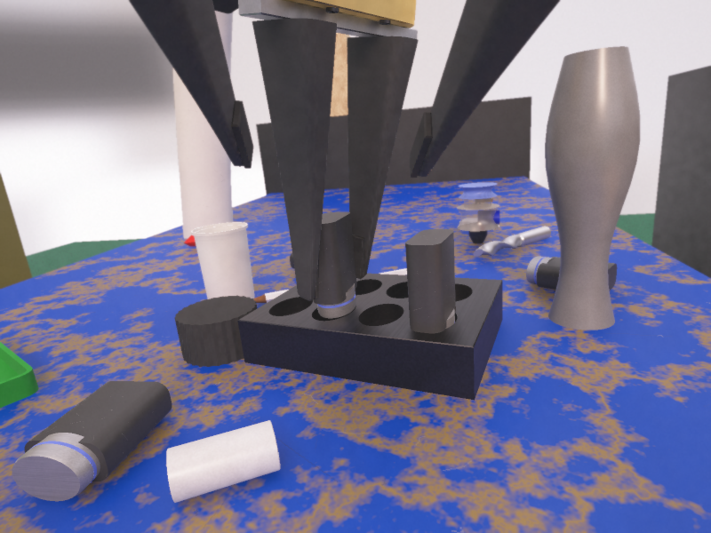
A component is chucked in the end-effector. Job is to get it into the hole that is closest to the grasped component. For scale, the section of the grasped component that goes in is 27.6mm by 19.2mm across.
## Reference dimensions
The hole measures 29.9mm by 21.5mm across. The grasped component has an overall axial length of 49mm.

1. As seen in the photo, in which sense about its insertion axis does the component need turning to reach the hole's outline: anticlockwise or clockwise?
clockwise
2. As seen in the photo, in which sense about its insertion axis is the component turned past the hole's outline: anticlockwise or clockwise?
anticlockwise
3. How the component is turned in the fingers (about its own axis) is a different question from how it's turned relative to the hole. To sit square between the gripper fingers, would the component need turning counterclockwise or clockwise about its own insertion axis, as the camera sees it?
Clockwise
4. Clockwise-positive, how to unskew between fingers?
+22°
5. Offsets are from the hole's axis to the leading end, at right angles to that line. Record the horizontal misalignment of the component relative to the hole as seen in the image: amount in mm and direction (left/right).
2 mm right
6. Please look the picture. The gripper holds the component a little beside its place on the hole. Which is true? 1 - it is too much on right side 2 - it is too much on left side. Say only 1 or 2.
1
